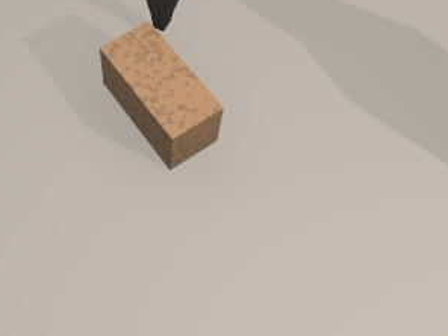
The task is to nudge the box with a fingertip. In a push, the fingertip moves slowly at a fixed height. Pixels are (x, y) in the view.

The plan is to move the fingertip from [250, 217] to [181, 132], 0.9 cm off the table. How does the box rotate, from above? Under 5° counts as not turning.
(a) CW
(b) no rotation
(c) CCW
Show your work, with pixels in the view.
In the view, it goes mostly up.
The center of mass is at [159, 94]. Projected to the push's height, it's at [158, 102].
The push's line passes through the center of mass.
Pushing up, through the center of mass, slides it with almost no turn.
Answer: b
